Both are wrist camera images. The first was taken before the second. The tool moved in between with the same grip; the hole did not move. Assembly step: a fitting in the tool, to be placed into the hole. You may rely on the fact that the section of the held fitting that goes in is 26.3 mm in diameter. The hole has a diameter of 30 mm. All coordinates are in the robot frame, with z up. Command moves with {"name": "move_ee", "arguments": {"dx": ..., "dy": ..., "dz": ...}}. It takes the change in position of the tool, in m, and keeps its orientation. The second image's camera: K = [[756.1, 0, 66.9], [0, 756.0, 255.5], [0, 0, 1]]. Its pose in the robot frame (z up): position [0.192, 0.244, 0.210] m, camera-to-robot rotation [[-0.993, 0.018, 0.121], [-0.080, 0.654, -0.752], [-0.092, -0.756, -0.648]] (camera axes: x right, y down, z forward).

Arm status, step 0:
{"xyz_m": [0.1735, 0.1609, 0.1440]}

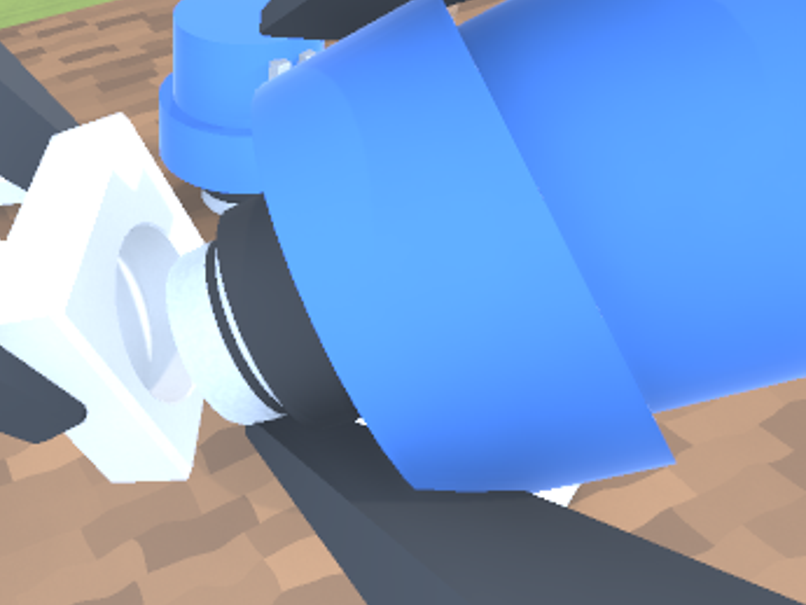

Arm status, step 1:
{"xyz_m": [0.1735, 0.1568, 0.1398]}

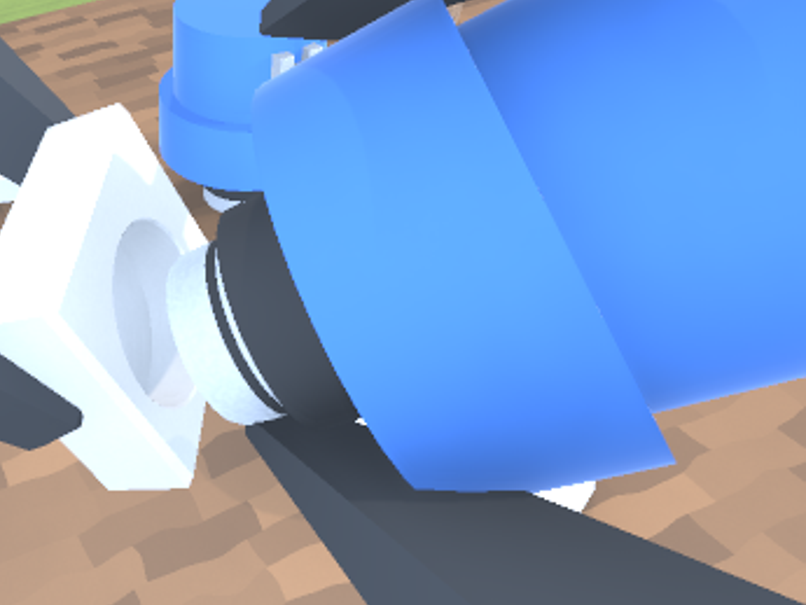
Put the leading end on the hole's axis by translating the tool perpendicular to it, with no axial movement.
{"name": "move_ee", "arguments": {"dx": -0.0017, "dy": -0.0075, "dz": 0.0002}}
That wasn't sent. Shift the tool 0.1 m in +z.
{"name": "move_ee", "arguments": {"dx": 0.0000, "dy": 0.0000, "dz": 0.1000}}
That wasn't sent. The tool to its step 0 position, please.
{"name": "move_ee", "arguments": {"dx": 0.0000, "dy": 0.0041, "dz": 0.0042}}
